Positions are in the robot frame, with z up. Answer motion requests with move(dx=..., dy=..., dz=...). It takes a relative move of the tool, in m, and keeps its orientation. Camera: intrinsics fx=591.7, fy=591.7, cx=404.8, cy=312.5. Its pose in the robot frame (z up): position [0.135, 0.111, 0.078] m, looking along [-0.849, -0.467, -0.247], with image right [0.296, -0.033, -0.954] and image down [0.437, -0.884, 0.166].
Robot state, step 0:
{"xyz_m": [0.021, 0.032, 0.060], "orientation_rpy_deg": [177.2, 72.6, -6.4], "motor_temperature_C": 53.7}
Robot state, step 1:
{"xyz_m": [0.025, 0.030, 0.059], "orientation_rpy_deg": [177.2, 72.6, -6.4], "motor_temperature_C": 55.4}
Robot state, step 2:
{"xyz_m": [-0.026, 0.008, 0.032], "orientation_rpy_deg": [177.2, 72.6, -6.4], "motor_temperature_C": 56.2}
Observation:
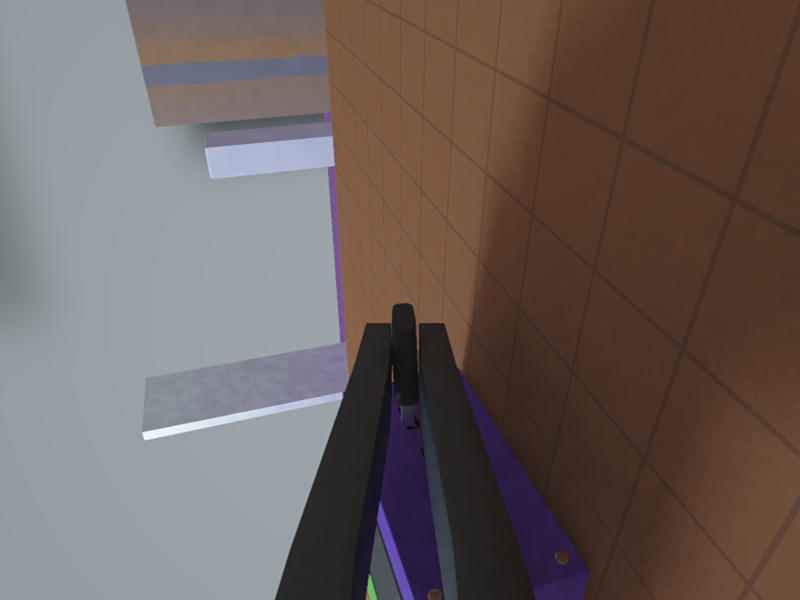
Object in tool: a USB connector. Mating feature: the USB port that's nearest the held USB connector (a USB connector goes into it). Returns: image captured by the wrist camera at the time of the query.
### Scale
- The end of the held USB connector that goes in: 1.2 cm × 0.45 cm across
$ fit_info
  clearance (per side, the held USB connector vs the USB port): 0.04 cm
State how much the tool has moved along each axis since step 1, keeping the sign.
[-0.051, -0.022, -0.027]
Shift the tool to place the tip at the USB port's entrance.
move(dx=-0.006, dy=-0.007, dz=-0.002)
